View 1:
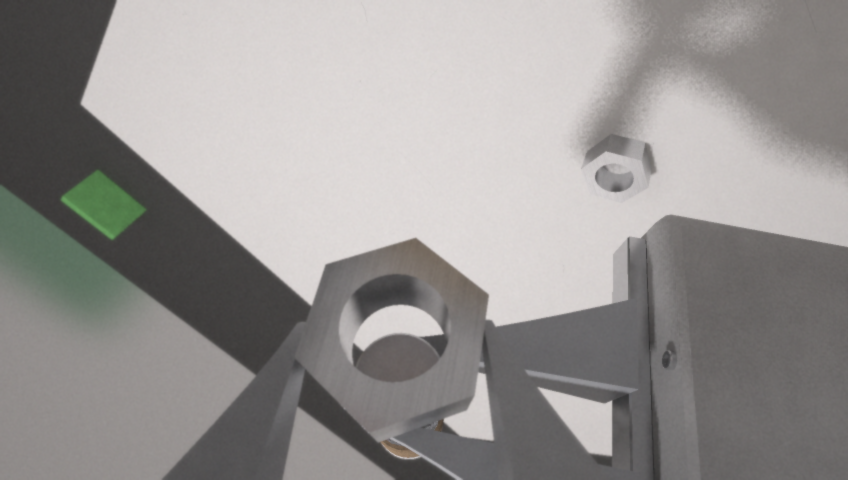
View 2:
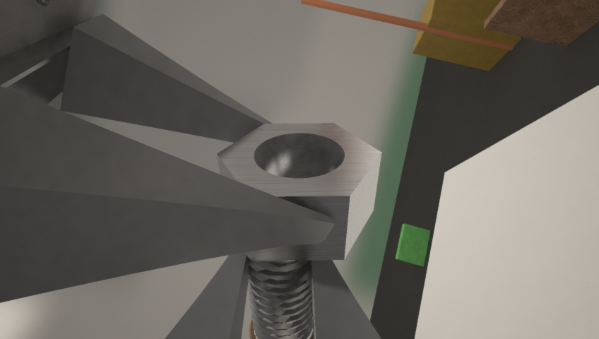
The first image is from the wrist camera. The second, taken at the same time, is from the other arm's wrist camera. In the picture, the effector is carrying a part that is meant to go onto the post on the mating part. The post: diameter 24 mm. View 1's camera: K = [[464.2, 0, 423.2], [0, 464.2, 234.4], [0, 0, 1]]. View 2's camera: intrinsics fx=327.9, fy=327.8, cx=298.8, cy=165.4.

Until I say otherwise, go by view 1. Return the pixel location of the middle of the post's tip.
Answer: (399, 376)
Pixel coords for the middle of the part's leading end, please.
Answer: (399, 349)
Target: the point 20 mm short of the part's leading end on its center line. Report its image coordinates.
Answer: (395, 325)
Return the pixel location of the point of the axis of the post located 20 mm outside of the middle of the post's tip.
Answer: (394, 356)
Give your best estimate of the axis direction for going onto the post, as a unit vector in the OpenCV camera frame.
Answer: [0.00, 0.48, 0.88]
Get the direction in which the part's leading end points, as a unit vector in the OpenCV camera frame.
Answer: [0.00, 0.48, 0.88]
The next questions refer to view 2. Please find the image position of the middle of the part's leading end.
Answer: (299, 211)
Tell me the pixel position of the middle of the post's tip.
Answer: (277, 215)
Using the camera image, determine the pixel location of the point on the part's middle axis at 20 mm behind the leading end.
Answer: (299, 154)
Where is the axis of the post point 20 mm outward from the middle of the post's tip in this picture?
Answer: (274, 157)
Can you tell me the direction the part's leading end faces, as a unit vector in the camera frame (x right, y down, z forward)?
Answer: [0.01, 0.85, 0.53]
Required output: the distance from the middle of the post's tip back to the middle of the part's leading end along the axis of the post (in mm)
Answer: 0.1 mm
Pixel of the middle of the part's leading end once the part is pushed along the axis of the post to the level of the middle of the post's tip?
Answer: (299, 212)
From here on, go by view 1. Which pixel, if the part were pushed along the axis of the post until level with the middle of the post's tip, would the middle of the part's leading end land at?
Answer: (399, 350)
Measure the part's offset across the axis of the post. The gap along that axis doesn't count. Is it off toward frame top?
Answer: Yes
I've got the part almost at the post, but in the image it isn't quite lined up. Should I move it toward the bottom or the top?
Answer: bottom
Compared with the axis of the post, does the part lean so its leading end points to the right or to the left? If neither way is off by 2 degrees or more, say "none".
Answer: none
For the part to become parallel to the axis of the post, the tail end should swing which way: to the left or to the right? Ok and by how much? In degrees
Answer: 0 degrees
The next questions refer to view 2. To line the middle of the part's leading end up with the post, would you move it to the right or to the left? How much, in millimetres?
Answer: left, 6.6 mm
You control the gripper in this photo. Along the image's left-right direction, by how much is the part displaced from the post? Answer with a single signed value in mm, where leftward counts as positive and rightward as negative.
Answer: -6.6 mm
